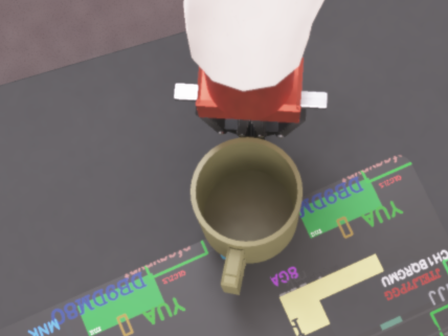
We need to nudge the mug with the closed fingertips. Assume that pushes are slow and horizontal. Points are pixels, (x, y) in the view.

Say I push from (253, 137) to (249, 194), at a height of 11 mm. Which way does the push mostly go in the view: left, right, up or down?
down

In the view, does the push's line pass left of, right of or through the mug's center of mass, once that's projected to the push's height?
Through it

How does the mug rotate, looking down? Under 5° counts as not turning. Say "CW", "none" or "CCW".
none
